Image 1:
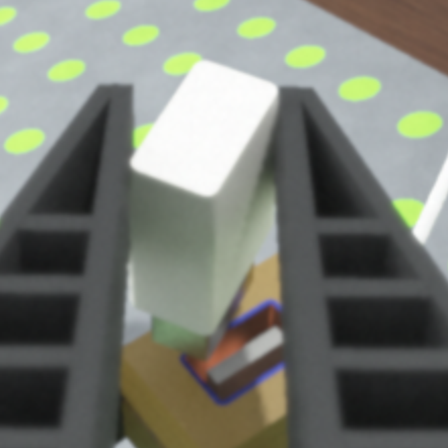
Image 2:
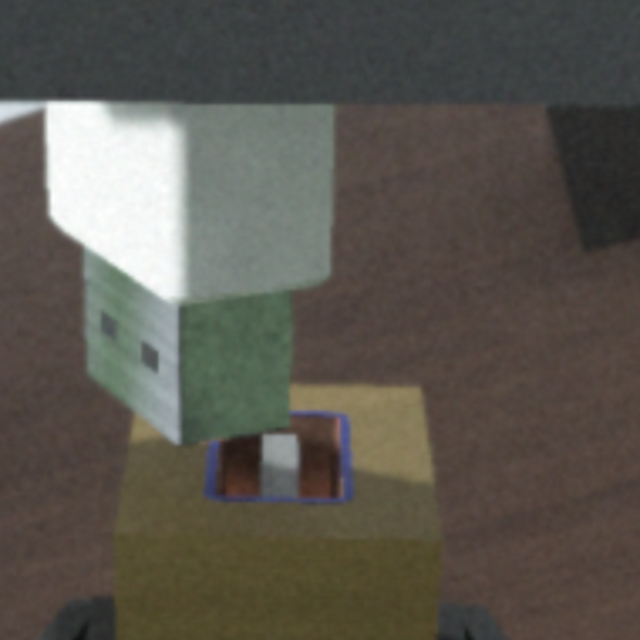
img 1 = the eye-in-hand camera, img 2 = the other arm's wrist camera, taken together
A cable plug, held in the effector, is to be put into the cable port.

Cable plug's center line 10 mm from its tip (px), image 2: (185, 244)
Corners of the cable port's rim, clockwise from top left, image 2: (221, 413), (339, 416), (343, 499), (214, 496)

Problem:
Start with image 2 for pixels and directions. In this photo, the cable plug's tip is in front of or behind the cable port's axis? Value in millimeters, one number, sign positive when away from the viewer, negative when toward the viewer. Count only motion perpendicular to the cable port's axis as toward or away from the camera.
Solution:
-2.4
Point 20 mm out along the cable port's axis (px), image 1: (253, 255)
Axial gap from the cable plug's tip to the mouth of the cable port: 4.4 mm
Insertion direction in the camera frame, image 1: [-0.04, 0.62, 0.78]
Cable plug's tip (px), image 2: (186, 402)
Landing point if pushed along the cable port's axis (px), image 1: (203, 329)

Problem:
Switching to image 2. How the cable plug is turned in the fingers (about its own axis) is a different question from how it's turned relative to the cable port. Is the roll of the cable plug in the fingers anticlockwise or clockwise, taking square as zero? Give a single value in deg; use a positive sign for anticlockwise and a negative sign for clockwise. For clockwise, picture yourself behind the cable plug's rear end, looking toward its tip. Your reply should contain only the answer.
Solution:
-25
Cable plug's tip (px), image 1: (203, 309)
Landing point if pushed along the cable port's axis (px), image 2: (186, 467)
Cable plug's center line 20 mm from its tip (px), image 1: (204, 209)
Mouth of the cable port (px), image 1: (247, 351)
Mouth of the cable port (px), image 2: (279, 454)

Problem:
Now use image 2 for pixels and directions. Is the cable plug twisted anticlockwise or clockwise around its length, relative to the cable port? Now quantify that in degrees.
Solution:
28° anticlockwise

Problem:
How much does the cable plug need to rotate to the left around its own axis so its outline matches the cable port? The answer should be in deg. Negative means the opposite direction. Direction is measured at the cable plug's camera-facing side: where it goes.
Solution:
28
